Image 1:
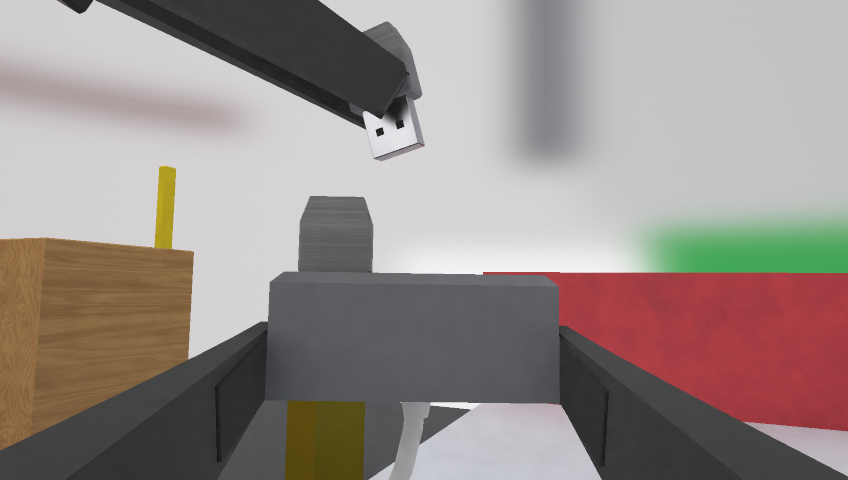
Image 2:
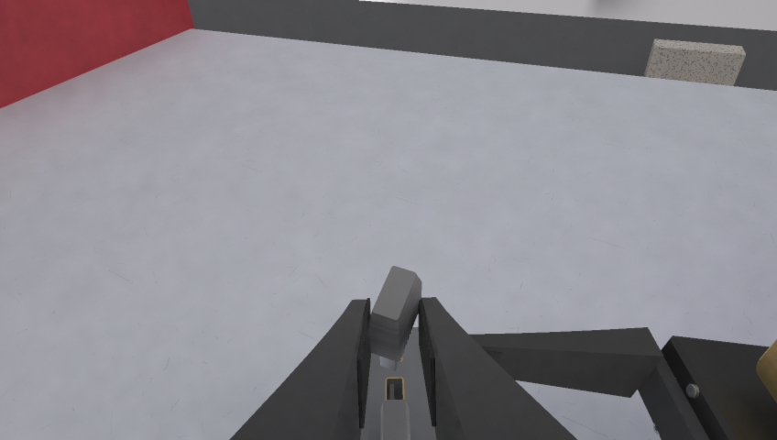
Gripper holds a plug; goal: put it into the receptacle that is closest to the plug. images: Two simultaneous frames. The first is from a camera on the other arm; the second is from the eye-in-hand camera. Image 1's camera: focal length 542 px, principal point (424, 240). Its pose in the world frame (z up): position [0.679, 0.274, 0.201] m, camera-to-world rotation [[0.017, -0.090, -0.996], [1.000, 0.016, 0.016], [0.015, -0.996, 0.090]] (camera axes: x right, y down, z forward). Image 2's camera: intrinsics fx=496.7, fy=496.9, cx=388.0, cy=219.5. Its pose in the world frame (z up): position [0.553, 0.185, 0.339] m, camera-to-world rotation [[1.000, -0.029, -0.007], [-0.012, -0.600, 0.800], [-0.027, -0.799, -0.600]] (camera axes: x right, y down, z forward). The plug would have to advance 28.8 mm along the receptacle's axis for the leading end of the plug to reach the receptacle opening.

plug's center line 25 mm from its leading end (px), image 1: (374, 53)
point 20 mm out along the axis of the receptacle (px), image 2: (393, 354)
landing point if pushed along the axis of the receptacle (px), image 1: (397, 274)
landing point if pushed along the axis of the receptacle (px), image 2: (398, 410)
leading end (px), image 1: (399, 152)
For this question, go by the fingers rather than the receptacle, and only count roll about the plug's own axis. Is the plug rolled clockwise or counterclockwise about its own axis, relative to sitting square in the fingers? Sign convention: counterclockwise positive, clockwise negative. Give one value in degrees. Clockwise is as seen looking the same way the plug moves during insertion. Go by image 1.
-22
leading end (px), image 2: (396, 348)
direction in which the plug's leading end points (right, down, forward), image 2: [0.02, 0.62, 0.79]
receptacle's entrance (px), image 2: (394, 395)
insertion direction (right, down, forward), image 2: [0.03, 0.80, 0.60]
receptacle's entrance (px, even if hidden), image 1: (418, 275)
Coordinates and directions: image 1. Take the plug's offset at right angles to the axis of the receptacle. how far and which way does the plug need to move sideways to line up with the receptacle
5 mm right
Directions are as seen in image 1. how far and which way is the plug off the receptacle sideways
5 mm left
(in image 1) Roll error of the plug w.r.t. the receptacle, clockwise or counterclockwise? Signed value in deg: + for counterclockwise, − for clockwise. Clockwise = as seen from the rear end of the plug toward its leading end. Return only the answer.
-22
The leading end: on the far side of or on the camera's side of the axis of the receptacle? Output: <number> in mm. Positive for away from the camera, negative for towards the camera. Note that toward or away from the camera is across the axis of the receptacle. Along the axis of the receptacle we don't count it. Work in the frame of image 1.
-1
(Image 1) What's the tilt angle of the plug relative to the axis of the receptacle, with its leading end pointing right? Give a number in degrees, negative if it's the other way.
15
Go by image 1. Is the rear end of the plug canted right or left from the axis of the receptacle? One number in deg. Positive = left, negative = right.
15
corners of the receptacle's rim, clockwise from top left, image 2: (386, 378), (402, 378), (403, 414), (387, 414)
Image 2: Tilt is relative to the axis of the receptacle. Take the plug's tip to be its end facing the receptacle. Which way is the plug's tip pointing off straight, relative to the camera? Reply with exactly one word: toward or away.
away
